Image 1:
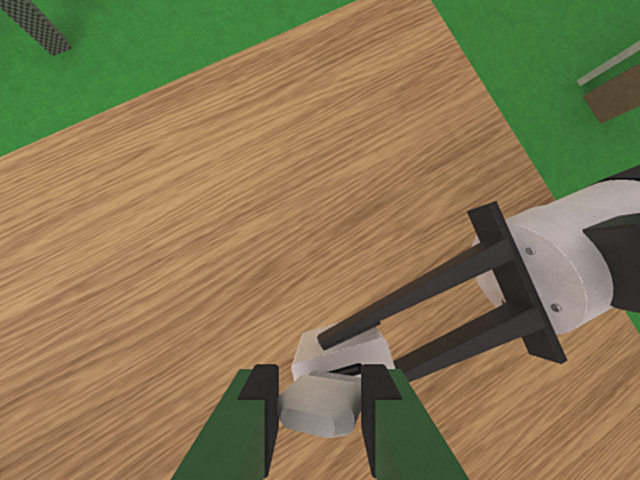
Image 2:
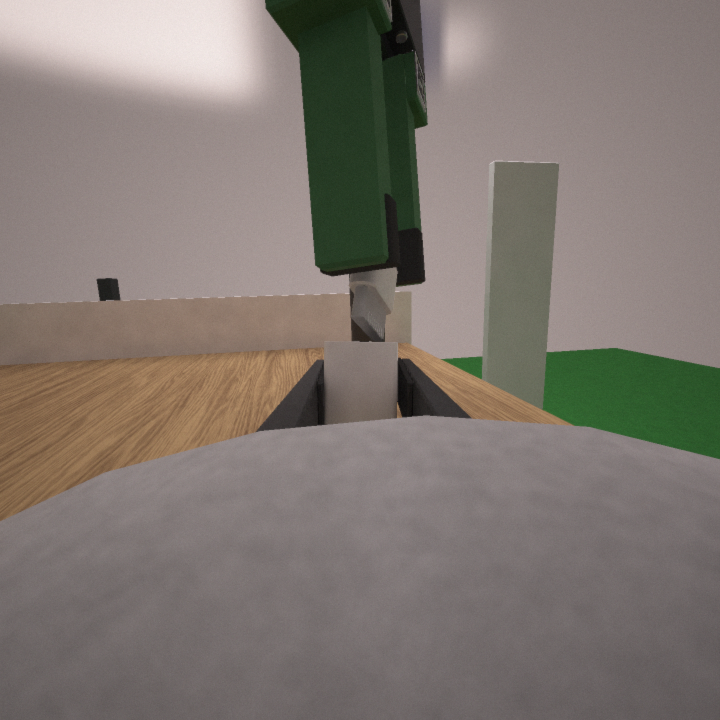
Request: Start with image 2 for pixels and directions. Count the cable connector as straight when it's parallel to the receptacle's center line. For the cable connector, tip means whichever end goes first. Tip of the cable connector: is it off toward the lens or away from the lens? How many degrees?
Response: Toward the lens, 17.8°

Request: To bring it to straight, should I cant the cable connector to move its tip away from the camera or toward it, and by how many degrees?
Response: Tip away from the camera, 17.8°

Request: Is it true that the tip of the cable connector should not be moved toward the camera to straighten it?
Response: Yes

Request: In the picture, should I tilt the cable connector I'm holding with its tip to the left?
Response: No

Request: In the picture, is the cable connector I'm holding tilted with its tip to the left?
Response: Yes
